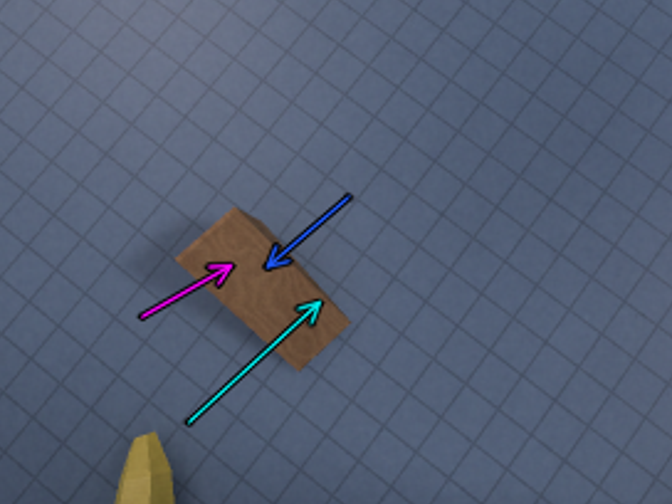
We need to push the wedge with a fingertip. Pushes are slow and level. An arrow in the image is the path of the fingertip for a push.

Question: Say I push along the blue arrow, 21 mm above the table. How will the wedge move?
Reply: It slides along with almost no turn.
